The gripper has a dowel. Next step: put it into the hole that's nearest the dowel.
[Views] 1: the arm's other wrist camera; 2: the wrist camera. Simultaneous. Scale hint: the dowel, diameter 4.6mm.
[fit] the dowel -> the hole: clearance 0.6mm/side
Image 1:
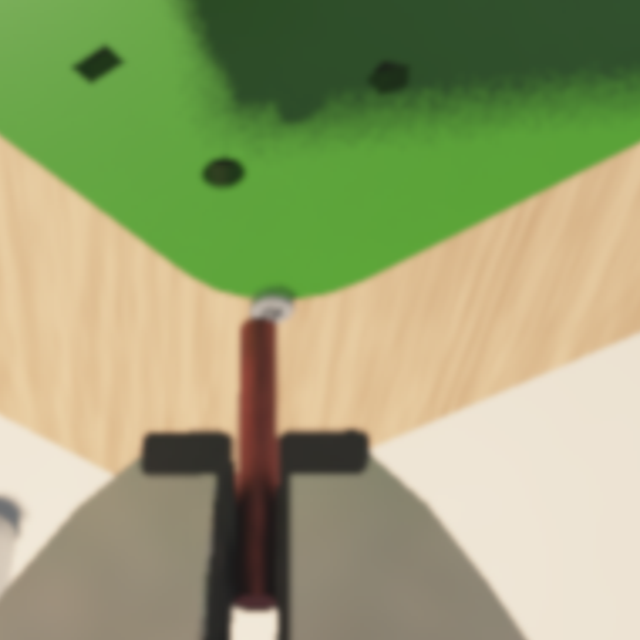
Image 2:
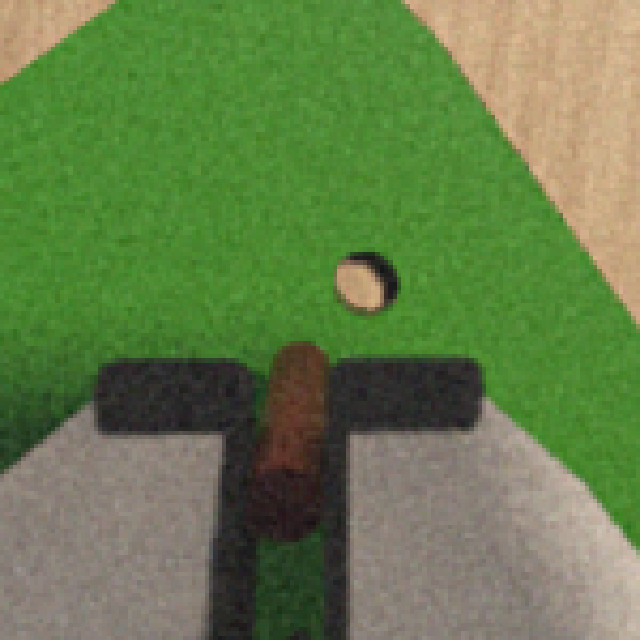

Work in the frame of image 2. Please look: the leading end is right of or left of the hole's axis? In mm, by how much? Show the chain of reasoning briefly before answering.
Leading end at [301, 371], hole at [365, 284]
Gap along the axis ≈ 26.8 mm
Pushed straight in, it lands at [337, 303]
Its miss has a component of 27.6 px left
Scale that way ≈ 11.55 px/mm
Offset = 27.6 / 11.55 = 2.4 mm
Answer: 2.4 mm left
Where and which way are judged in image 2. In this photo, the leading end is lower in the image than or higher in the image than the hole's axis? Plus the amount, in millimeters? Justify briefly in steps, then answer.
Leading end at [301, 371], hole at [365, 284]
Gap along the axis ≈ 26.8 mm
Pushed straight in, it lands at [337, 303]
Its miss has a component of 18.9 px down in the image
Scale that way ≈ 11.42 px/mm
Offset = 18.9 / 11.42 = 1.7 mm
Answer: 1.7 mm lower
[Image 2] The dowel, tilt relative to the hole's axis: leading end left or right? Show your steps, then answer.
Leading end at [301, 371]
30 mm back along its center line: [288, 482]
If it were straight, that would be at [241, 482]
The difference has a component of 46.2 px right
At about 16.78 px/mm, that's 46.2 / 16.78 = 2.8 mm
Its back end leans asin(2.8 / 30) = 5° that way, so its leading end points left
Answer: Left
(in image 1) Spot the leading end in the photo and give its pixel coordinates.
[259, 328]
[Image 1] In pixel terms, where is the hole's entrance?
[224, 173]
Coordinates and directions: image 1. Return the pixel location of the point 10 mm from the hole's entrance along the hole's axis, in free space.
[229, 231]
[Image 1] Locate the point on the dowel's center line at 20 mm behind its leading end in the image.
[257, 477]
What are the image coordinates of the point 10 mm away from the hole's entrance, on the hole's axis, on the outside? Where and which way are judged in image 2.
[354, 306]
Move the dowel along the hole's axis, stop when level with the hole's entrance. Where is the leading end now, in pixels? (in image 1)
[241, 163]
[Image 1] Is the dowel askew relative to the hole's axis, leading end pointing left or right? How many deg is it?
5° right
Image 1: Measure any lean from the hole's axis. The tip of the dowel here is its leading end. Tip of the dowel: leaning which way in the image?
Right
